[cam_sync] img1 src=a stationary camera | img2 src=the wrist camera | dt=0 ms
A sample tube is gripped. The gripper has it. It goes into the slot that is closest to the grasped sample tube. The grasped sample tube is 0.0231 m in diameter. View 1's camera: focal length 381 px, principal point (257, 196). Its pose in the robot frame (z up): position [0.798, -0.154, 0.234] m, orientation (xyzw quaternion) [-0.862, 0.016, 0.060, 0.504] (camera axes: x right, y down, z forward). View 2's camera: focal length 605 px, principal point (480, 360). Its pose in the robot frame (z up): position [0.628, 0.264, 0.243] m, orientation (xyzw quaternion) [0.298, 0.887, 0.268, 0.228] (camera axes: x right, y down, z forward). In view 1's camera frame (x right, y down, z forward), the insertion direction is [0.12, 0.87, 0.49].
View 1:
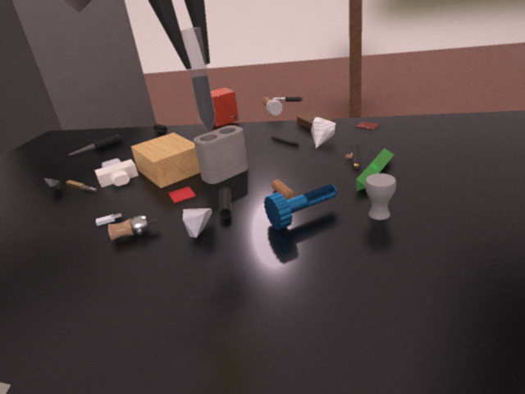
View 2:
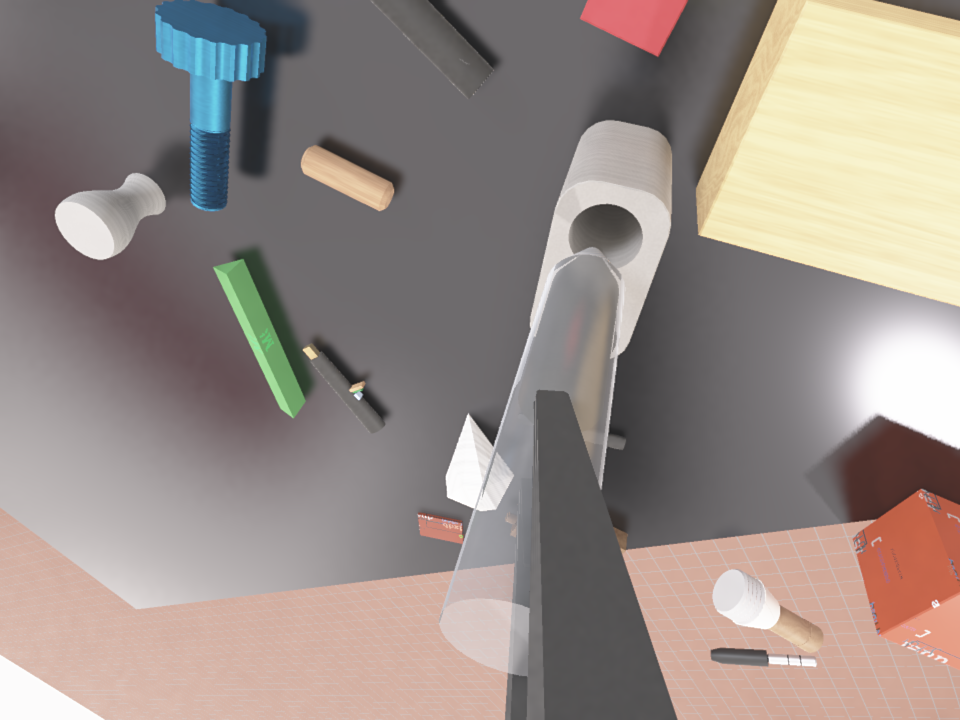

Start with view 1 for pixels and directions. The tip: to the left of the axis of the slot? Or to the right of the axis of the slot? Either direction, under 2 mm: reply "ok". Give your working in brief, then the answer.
Tip at (209, 131), slot at (208, 137)
Gap along the axis ≈ 8.7 mm
Pushed straight in, it lands at (211, 137)
Its miss has a component of 2.5 px to the right
Scale that way ≈ 0.74 px/mm
Offset = 2.5 / 0.74 = 3.4 mm
Final answer: right
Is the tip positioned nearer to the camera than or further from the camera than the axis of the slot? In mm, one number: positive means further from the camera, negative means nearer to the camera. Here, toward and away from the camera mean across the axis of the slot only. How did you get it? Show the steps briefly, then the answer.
View 1: tip at (209, 131), slot at (208, 137)
View 2: tip at (592, 255), slot at (605, 238)
Let g be the gap along the axis, d the offset away from view 1's camera, and s the offset to the right in view 1
s ≈ 3.4 mm
In view 1 it looks 7.8 mm out along the axis: 0.94 g + 0.33 d = 7.8
In view 2 it looks -2.9 mm across the axis (right is positive): 0.83 d - 0.55 s = -2.9
Solving: g = 8.7 mm, d = -1.2 mm
Final answer: -1.2
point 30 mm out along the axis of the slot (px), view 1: (204, 116)
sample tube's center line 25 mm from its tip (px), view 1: (206, 113)
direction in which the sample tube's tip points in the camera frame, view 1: [0.12, 0.87, 0.49]
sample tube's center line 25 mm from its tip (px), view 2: (583, 297)
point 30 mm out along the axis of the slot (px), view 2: (595, 285)
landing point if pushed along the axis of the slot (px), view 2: (595, 242)
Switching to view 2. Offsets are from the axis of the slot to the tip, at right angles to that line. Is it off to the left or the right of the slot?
left
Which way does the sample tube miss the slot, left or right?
left
